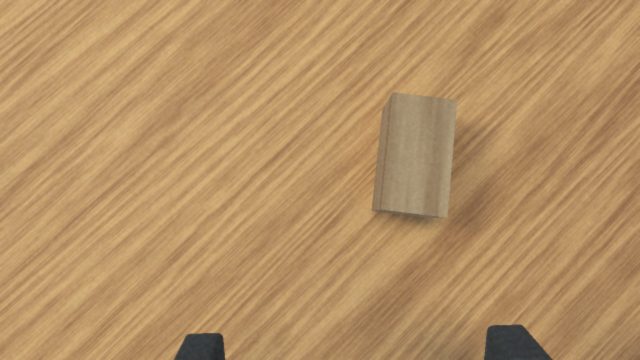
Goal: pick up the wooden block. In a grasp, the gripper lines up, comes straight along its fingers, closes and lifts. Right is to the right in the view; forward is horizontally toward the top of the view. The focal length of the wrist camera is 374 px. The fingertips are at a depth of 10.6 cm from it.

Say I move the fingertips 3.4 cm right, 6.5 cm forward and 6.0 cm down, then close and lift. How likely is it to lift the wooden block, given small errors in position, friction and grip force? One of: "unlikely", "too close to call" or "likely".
likely

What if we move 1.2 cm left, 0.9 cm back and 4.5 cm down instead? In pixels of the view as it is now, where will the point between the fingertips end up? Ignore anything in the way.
(313, 339)
